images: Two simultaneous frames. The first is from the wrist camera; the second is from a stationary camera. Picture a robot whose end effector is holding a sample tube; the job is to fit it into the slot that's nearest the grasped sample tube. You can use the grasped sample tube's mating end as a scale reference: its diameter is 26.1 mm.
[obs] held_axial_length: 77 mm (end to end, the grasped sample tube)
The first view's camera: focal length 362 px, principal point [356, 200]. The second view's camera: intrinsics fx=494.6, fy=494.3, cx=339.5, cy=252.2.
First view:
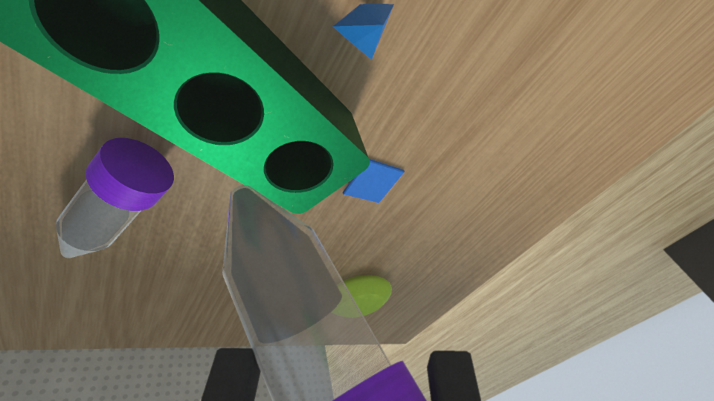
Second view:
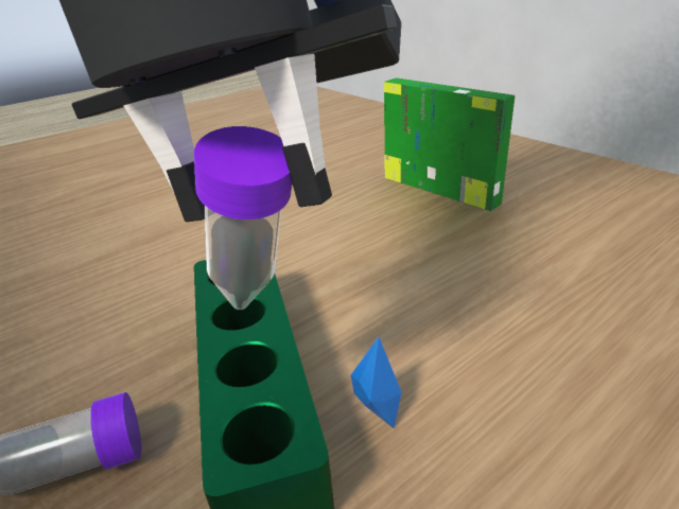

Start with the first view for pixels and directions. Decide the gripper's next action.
Swing the sample tube's tail end 19° to the left and 4° nearer to the camera, pivoting on its tip. Move the sample tube 0.006 m to the left and 0.002 m nearer to the camera. Then push it straight in.
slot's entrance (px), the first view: [220, 111]
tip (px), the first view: [241, 192]
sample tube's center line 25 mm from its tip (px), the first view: [274, 260]
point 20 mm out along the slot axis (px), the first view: [219, 146]
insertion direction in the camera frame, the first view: [-0.23, -0.73, 0.65]
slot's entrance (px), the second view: [246, 363]
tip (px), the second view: [240, 303]
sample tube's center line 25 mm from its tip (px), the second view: [241, 263]
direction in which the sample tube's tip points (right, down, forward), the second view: [-0.17, 0.69, 0.71]
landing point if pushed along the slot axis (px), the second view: [253, 370]
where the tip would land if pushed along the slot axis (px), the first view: [239, 117]
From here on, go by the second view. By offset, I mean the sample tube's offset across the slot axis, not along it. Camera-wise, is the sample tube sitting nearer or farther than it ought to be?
nearer
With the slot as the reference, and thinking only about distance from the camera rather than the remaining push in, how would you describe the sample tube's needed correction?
Further from the camera
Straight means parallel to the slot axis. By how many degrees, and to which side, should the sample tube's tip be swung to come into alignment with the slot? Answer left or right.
8 degrees, right
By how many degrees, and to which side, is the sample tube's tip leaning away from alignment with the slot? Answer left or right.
8 degrees, left
